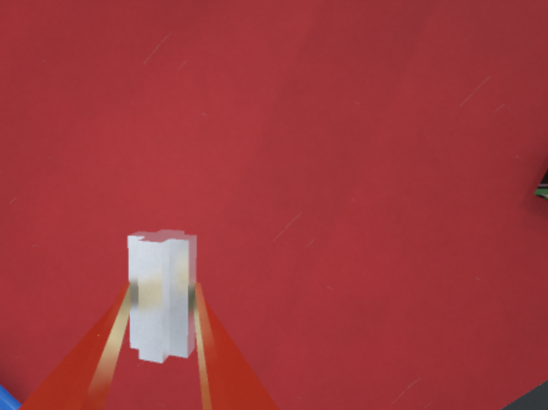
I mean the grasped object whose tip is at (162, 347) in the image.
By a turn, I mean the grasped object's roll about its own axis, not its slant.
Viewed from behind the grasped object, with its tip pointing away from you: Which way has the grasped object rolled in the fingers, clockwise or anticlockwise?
clockwise

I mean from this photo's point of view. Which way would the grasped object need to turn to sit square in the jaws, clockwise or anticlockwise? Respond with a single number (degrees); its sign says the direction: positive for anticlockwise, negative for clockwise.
19.7

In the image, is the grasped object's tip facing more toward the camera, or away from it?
away

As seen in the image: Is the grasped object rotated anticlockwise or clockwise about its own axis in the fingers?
clockwise

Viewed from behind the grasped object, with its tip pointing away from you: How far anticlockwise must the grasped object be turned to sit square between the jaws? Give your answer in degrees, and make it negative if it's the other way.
19.7
